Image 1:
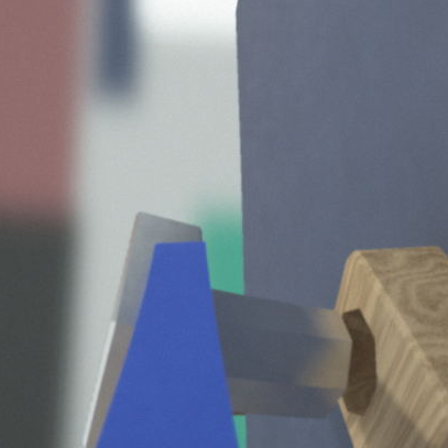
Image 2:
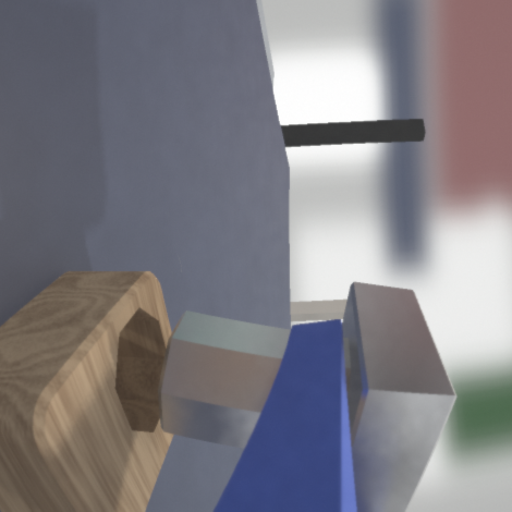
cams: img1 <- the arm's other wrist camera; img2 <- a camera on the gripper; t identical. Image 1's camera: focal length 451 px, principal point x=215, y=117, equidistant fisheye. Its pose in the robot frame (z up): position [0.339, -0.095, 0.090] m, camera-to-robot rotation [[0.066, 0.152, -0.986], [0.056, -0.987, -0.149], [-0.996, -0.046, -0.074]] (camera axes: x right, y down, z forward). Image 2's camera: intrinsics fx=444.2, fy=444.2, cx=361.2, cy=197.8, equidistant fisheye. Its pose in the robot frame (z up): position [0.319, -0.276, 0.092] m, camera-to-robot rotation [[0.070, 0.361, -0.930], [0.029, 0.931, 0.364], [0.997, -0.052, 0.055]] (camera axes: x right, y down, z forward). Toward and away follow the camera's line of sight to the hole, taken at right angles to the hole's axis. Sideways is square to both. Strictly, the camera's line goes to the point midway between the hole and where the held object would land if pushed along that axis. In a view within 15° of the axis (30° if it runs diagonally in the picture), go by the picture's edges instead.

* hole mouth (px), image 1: x=353, y=362
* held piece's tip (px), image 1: x=325, y=364
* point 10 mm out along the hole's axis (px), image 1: x=324, y=365
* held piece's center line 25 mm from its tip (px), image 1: x=252, y=356
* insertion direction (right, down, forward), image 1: [1.00, 0.05, 0.07]
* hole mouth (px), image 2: x=145, y=371
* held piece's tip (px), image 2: x=175, y=372
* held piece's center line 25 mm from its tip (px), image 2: x=260, y=389
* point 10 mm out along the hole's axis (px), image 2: x=176, y=373
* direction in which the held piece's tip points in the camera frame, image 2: [-0.98, -0.17, -0.12]
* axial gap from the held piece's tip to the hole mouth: 0.0099 m
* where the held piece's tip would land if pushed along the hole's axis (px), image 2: x=145, y=371
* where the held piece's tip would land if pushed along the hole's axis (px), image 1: x=353, y=362

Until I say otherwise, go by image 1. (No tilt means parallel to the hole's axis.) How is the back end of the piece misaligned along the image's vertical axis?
Tilted up

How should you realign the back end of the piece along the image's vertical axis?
Tilt it down

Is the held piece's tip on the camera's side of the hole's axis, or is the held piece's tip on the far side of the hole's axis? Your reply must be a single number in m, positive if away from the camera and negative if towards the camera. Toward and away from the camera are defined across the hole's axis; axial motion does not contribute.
0.0002

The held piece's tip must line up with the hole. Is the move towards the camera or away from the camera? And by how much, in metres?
0.0002 m towards

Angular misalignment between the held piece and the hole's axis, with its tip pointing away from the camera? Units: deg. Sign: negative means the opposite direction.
10

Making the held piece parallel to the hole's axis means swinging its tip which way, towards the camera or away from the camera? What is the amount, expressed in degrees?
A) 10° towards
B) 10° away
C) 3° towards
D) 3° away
A
